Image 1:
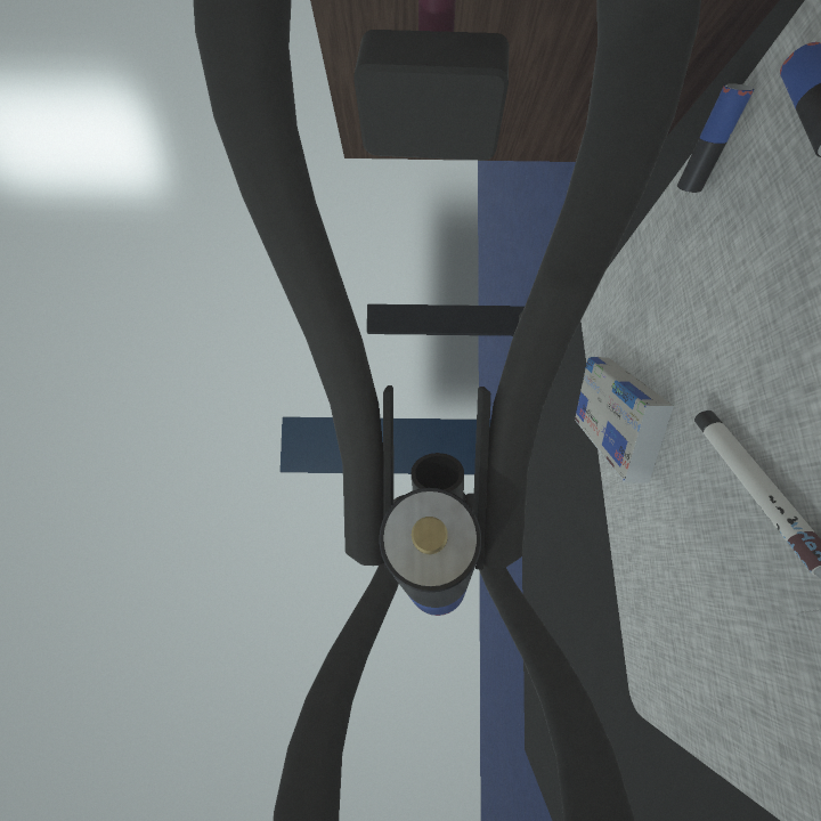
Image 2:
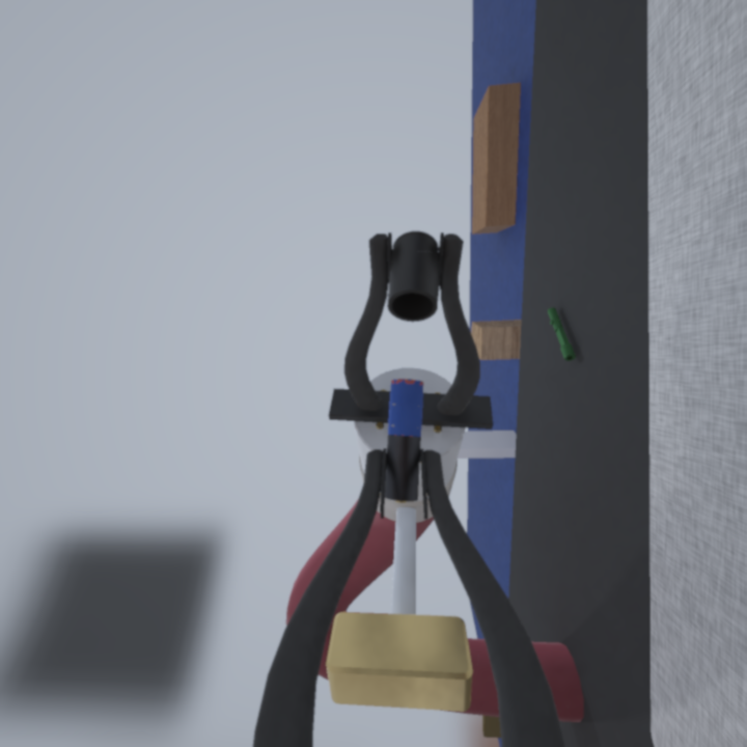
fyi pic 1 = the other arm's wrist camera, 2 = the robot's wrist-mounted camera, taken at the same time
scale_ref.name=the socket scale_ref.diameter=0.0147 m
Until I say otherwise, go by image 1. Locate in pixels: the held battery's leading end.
x=436, y=583
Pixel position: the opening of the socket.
x=437, y=472
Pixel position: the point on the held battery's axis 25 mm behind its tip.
x=434, y=566
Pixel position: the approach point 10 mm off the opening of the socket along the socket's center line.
x=436, y=451
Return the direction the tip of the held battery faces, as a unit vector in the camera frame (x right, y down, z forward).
[0.08, 0.49, 0.87]
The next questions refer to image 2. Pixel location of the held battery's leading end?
x=407, y=380
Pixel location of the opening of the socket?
x=412, y=306
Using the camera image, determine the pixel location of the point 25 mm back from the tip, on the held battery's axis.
x=404, y=438
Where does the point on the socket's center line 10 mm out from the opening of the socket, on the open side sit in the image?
x=411, y=329
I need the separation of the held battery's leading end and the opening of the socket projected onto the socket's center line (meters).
0.008
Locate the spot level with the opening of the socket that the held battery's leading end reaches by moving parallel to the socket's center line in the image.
x=408, y=365
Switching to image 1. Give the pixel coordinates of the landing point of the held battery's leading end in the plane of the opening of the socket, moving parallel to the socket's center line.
x=437, y=597
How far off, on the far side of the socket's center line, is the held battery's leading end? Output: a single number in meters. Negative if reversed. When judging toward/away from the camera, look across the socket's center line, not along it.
-0.042
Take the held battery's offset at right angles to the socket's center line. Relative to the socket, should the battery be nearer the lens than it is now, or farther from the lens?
Farther
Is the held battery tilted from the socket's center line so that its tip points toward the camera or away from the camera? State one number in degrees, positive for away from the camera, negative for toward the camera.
20
